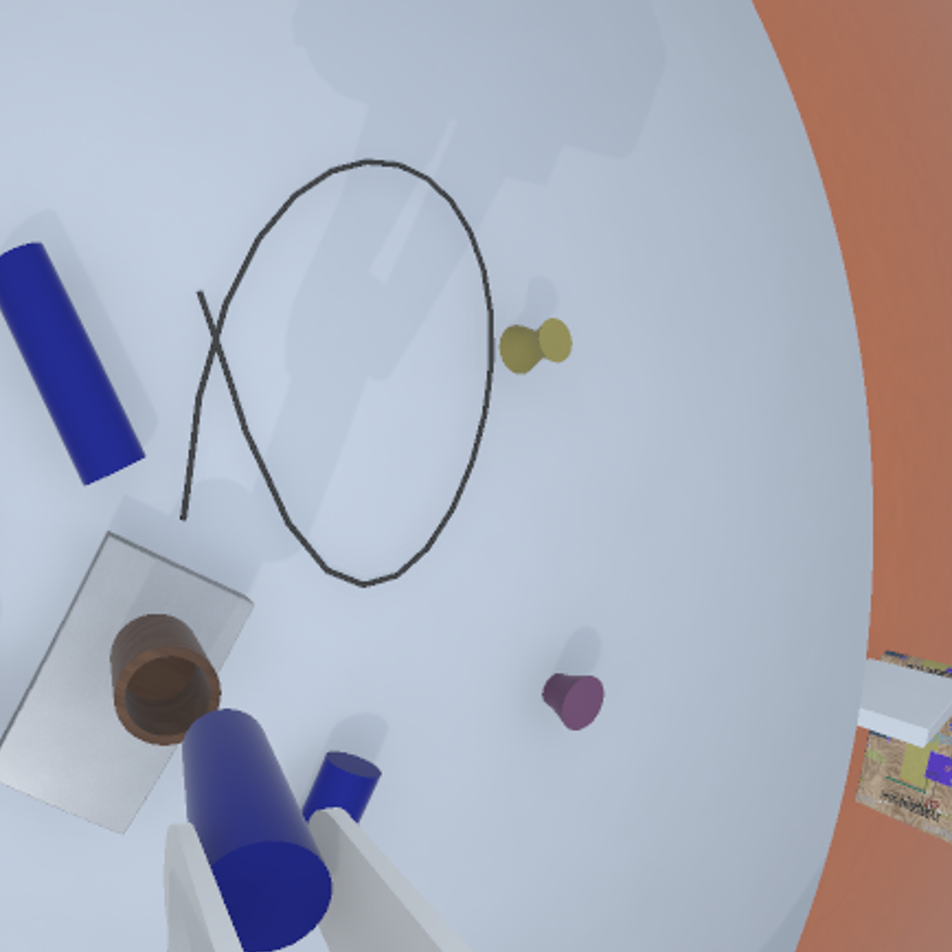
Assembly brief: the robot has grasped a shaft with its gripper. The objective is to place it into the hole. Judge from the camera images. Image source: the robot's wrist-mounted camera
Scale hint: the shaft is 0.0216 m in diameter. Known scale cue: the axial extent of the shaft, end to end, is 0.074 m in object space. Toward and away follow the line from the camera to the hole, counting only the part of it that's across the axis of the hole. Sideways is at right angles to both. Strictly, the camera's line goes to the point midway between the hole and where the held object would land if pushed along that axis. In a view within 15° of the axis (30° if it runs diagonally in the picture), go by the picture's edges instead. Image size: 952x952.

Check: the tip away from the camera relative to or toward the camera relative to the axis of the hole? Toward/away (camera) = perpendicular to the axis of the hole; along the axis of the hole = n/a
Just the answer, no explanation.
Away
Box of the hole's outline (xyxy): [124, 656, 210, 736]
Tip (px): (224, 748)
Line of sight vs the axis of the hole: 21 degrees
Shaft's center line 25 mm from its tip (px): (234, 785)
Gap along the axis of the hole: 11.5 mm
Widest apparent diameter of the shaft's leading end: 86 px
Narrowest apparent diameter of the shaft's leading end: 77 px
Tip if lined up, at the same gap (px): (172, 712)
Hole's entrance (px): (167, 697)
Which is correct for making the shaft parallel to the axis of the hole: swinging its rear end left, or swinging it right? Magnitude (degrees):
3 degrees right
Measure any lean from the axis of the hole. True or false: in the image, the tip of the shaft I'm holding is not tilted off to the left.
True
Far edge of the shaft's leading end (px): (237, 784)
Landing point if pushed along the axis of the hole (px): (216, 732)
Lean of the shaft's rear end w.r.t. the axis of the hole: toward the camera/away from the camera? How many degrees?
6 degrees toward
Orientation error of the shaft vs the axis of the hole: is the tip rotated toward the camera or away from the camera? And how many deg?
6 degrees away
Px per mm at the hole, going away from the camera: 3.5
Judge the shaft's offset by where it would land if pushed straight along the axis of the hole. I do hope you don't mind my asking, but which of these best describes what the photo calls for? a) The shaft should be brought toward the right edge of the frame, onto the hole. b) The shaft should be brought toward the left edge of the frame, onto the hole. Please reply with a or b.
b
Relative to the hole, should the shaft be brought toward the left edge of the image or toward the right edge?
It should be brought toward the left edge.
